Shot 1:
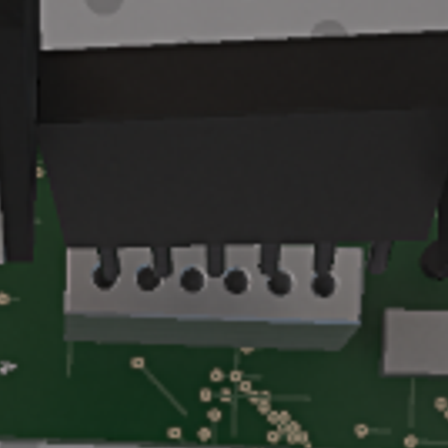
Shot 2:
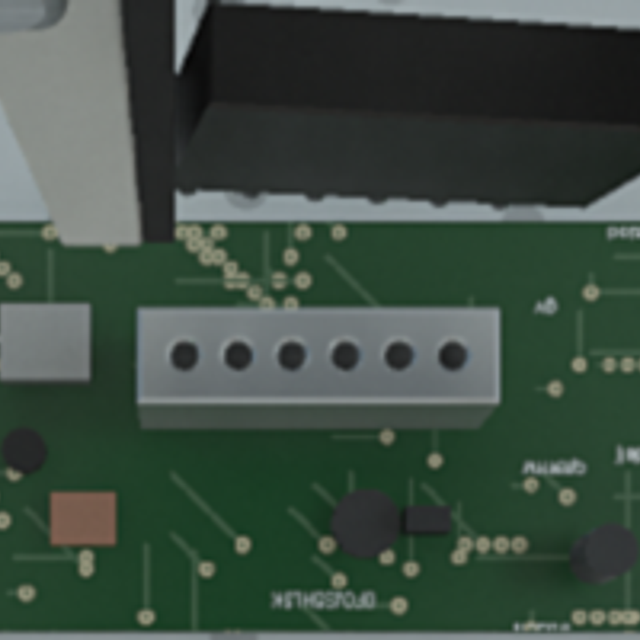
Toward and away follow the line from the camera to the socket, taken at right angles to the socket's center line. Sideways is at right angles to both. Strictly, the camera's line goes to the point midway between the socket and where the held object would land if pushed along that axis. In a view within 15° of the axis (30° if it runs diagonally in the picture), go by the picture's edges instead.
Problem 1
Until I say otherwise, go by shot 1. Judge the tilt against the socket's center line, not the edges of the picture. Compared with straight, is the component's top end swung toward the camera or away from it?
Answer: The top end is swung away from the camera.
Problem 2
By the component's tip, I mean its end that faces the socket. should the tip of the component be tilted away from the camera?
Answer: yes
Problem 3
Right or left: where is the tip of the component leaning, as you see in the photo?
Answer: right
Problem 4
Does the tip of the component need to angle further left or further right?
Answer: Further left
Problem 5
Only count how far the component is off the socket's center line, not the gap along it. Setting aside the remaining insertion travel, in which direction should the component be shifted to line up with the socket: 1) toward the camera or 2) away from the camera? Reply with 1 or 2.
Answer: 2
